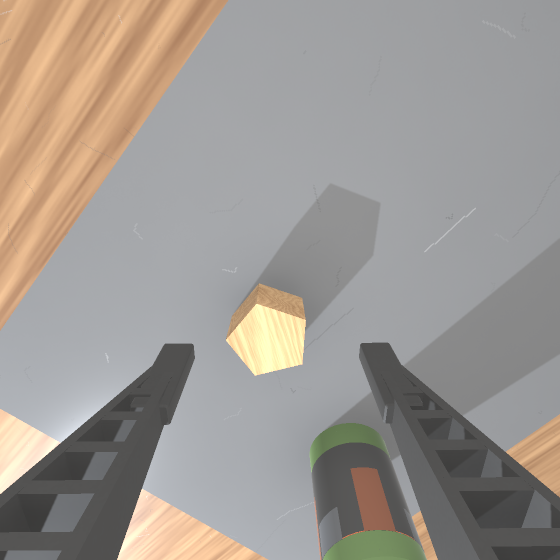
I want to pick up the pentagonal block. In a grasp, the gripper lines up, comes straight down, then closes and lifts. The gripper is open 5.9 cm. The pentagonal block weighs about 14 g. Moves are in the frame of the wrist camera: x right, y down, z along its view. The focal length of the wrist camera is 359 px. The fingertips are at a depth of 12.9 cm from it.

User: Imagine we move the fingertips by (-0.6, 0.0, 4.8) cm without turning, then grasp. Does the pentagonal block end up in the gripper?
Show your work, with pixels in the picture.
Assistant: Open fingertips: (204, 332) and (324, 332)
Their height above the table: 1.5 cm
Way in: clear.
The fingers overlap it by 1.0 cm from their tips.
Width at the pads: 3.5 cm
Once gripped, the pads press on it head-on.
Weight: about 14 g
Center of mass: (269, 328), 0.3 cm horizontally from the middle of where it's gripped
The pads can hold that.
Answer: Yes.

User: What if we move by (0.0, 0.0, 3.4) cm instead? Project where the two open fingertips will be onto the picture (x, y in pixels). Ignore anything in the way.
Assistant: (212, 336) and (342, 335)

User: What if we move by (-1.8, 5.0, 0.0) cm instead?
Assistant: (144, 491) and (308, 490)

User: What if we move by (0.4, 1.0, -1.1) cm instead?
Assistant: (199, 389) and (379, 388)

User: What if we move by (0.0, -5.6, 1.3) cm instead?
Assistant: (202, 202) and (352, 202)
